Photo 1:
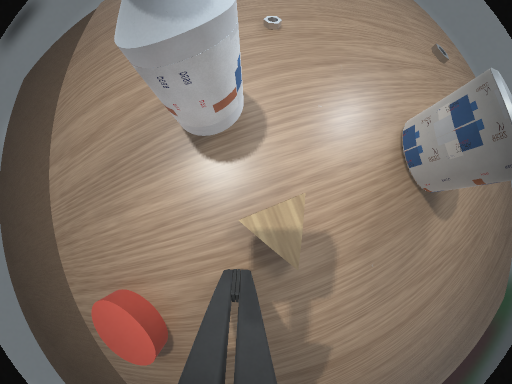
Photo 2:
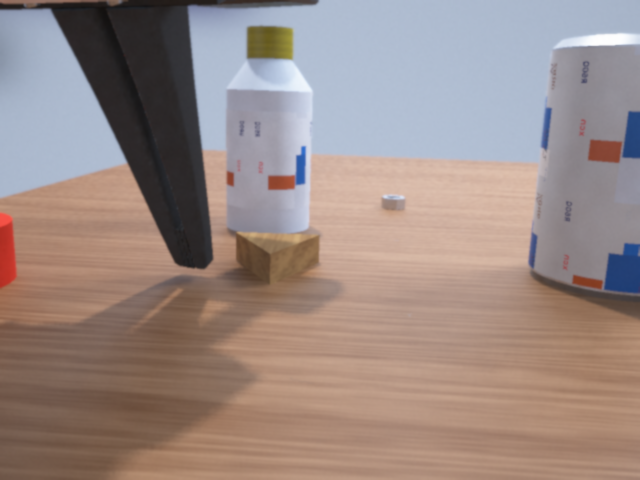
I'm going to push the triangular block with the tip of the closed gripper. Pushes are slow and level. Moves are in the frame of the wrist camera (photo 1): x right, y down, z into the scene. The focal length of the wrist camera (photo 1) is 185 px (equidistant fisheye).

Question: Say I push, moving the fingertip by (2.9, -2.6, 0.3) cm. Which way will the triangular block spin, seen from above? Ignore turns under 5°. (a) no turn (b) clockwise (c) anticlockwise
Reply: c

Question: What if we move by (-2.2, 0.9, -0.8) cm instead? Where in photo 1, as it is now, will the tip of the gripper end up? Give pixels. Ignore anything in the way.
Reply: (201, 289)
